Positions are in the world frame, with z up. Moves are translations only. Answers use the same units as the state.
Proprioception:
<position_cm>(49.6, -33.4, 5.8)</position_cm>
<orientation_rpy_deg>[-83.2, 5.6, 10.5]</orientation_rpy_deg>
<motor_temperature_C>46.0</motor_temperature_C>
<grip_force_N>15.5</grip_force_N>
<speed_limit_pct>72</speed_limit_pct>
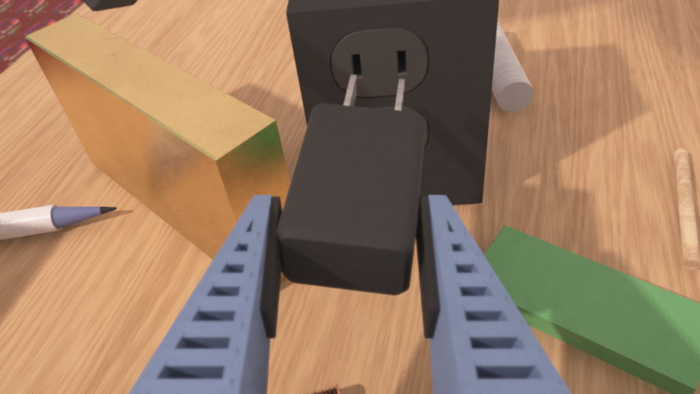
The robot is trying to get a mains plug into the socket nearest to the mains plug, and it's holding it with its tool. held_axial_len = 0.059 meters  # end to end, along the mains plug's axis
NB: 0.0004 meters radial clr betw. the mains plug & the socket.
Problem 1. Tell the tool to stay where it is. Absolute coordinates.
(49.6, -33.4, 5.8)
